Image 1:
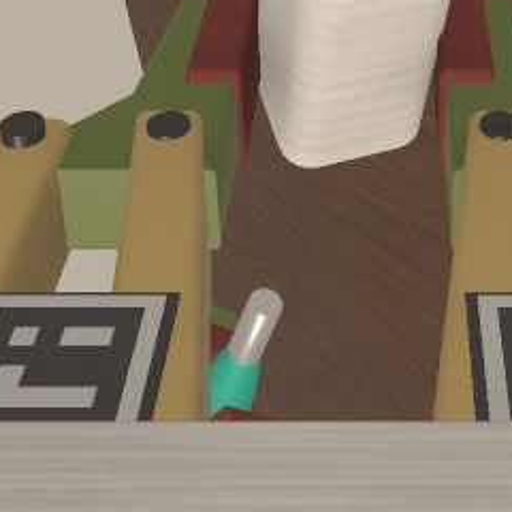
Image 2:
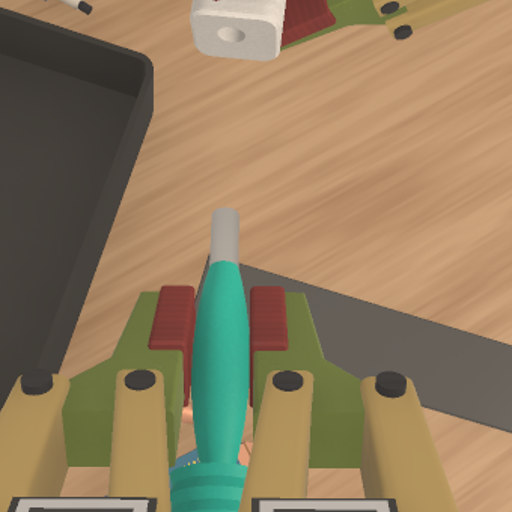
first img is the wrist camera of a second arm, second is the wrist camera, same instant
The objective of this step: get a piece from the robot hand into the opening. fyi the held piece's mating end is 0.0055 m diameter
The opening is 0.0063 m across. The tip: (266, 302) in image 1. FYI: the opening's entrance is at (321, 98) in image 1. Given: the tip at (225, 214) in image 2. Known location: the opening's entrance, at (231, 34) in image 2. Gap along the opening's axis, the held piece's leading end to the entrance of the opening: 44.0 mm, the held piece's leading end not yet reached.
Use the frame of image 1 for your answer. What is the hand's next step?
Tilt the piece's rear end 12 deg to the right and 13 deg away from the viewer, pivoting on its tip. Shift the piece 4 mm to the right and 7 mm away from the viewer. Then slide it straight in.
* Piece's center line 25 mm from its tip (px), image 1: (223, 398)
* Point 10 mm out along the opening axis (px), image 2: (225, 75)
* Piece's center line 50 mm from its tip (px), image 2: (217, 467)
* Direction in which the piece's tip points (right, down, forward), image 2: [0.00, -0.83, 0.55]
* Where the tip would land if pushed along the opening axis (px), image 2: (251, 20)
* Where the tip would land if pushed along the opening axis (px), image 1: (285, 136)
